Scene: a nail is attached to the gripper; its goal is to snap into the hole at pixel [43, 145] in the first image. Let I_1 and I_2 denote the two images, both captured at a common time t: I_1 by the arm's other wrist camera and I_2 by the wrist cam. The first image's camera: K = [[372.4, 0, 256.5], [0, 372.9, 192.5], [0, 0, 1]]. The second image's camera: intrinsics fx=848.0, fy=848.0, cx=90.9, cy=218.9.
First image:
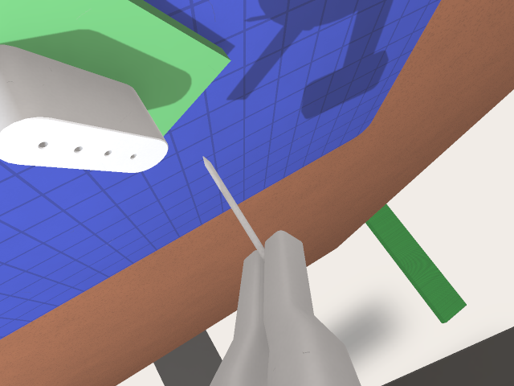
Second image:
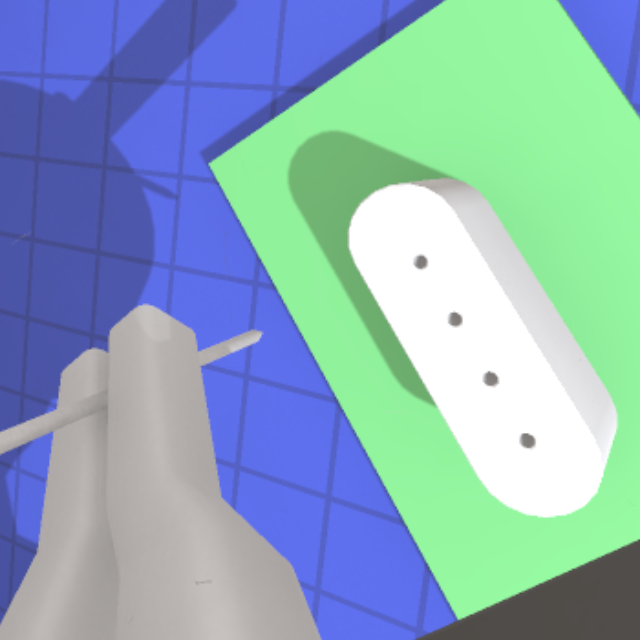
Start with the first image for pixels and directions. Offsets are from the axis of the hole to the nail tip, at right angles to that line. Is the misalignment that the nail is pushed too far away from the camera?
Yes

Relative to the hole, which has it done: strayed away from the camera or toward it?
away

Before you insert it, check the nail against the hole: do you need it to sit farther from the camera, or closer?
Closer

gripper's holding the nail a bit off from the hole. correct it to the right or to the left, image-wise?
to the left

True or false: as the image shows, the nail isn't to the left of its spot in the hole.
True

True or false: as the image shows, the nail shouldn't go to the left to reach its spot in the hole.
False
